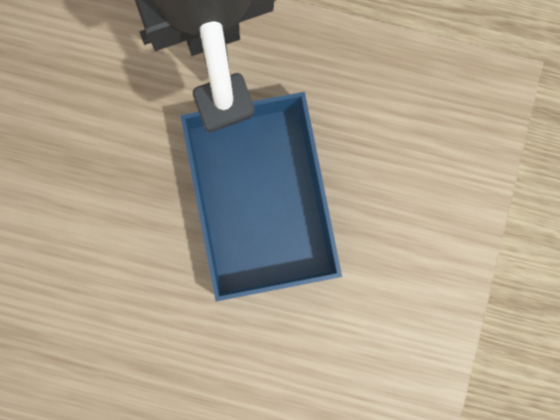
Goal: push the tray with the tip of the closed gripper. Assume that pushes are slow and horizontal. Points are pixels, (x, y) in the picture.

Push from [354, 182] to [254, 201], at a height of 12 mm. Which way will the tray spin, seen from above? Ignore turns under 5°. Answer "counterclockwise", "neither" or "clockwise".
neither
